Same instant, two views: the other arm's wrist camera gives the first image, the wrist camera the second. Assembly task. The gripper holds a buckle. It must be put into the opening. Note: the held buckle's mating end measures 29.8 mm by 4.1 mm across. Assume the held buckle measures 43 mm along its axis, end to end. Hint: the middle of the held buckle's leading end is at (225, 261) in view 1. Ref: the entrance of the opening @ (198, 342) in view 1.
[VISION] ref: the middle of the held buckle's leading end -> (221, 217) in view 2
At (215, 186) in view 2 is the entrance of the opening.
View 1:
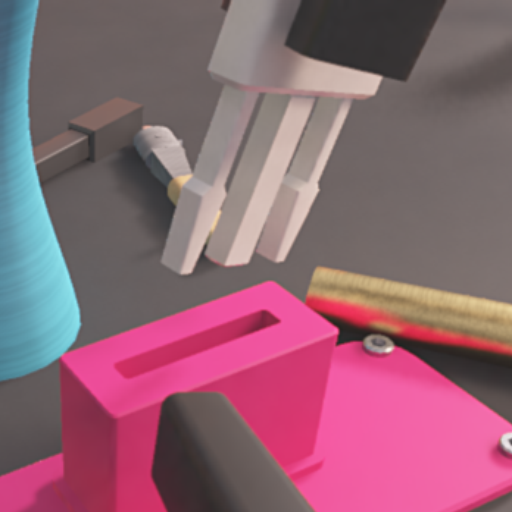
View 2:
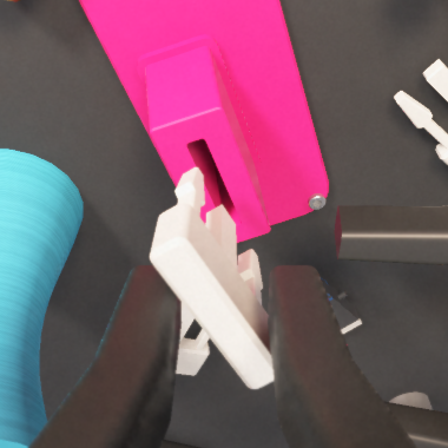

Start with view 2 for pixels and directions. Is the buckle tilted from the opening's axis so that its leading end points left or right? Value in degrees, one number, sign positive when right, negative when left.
4

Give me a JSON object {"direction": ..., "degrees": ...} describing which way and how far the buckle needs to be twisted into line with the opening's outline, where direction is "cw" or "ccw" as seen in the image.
{"direction": "cw", "degrees": 12}

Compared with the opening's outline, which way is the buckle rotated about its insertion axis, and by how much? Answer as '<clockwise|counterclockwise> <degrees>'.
counterclockwise 12

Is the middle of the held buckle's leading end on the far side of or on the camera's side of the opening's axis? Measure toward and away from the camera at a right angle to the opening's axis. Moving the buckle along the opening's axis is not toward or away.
Camera's side

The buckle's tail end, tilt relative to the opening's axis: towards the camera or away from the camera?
Towards

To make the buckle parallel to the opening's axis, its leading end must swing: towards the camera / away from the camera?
Towards

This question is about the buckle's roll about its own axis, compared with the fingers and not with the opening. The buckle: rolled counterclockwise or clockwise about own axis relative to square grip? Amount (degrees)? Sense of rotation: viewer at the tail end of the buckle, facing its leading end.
32° counterclockwise

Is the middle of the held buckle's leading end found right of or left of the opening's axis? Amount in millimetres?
0.0 mm
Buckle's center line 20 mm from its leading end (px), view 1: (274, 136)
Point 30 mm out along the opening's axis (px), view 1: (211, 178)
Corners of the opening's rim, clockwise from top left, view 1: (110, 364), (265, 308), (283, 322), (126, 380)
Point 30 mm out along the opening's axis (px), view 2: (231, 275)
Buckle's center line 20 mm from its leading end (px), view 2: (220, 258)
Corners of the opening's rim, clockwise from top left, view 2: (185, 143), (204, 137), (242, 224), (225, 229)
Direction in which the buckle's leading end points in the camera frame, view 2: [-0.08, -0.45, 0.89]
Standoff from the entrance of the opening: 15.1 mm
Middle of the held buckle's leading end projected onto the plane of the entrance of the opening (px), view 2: (213, 176)
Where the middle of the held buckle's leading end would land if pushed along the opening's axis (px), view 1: (217, 338)

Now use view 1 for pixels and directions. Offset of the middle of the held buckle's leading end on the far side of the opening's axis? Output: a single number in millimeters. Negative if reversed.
1.5

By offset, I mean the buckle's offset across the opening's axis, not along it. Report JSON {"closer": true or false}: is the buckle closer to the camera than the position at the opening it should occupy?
{"closer": false}
